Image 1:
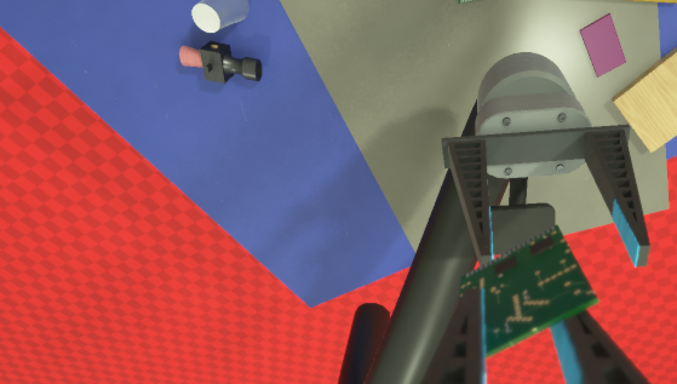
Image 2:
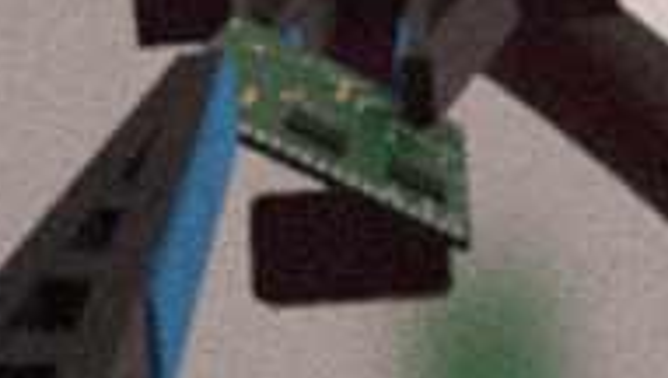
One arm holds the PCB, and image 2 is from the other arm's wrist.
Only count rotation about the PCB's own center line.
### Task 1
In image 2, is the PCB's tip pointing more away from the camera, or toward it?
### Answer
Toward

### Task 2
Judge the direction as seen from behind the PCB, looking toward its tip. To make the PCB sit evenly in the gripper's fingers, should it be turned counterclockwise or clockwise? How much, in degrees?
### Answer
Clockwise, 31°

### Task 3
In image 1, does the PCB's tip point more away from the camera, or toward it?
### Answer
Away
